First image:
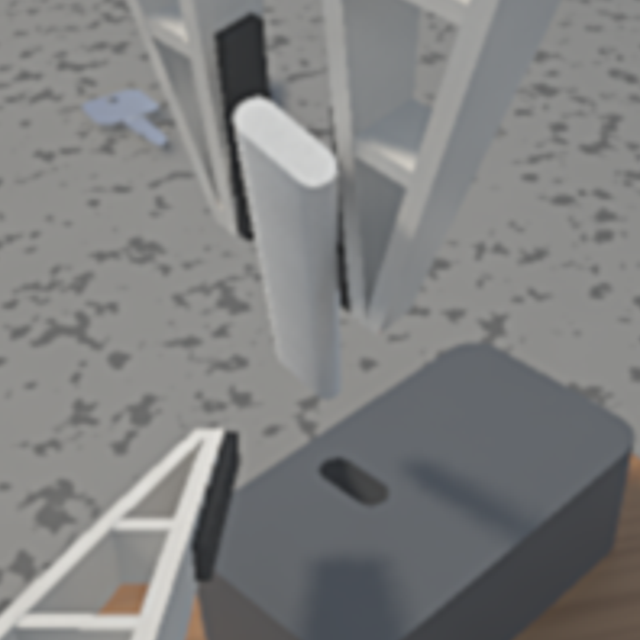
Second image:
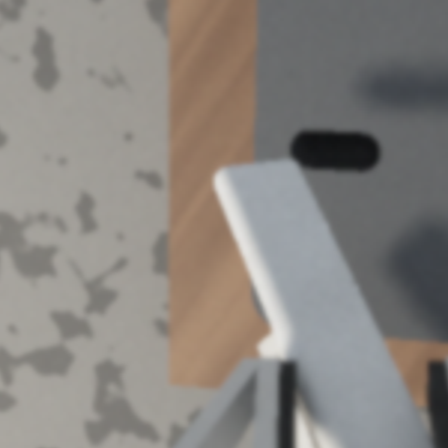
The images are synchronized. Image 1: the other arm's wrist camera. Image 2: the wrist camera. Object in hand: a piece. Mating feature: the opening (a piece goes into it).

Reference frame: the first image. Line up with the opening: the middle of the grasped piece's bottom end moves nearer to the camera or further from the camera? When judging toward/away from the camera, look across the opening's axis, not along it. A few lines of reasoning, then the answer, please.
Leading end at (309, 369), opening at (353, 481)
Gap along the axis ≈ 18.4 mm
Pushed straight in, it lands at (314, 460)
Its miss has a component of 22.6 px further from the camera
Scale that way ≈ 4.37 px/mm
Offset = 22.6 / 4.37 = 5.2 mm
Answer: Nearer
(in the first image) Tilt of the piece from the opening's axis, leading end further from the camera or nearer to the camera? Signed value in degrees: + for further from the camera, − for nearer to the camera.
34
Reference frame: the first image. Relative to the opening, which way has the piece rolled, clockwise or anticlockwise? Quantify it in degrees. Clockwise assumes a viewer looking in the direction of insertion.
Anticlockwise, 1°
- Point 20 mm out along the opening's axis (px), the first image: (350, 381)
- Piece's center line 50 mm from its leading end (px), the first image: (294, 232)
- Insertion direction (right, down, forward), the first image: [-0.01, 0.72, 0.69]
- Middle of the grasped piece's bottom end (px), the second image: (257, 176)
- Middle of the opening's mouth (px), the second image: (335, 150)
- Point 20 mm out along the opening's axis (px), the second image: (314, 175)
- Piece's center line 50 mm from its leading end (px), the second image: (371, 431)
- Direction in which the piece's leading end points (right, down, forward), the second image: [-0.26, -0.66, 0.70]
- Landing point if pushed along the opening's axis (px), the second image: (280, 154)
